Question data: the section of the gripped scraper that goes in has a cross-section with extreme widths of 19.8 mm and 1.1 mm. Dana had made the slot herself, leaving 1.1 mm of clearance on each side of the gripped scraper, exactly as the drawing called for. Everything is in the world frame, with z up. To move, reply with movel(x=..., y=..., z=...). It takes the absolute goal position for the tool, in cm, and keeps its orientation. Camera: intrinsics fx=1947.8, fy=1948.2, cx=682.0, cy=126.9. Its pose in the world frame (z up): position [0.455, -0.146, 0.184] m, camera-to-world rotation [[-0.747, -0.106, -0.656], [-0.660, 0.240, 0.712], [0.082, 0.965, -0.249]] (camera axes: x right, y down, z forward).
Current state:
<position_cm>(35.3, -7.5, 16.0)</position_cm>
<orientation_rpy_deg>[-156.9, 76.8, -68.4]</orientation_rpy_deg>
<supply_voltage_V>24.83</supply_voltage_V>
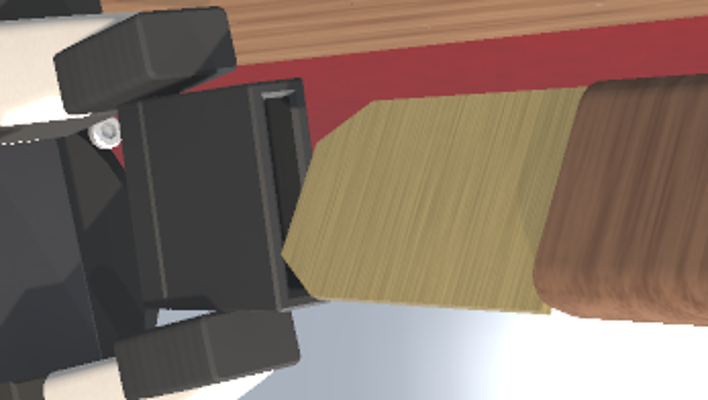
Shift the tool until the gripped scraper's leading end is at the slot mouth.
movel(x=34.0, y=-5.1, z=15.3)
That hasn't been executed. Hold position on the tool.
movel(x=35.3, y=-7.5, z=16.0)
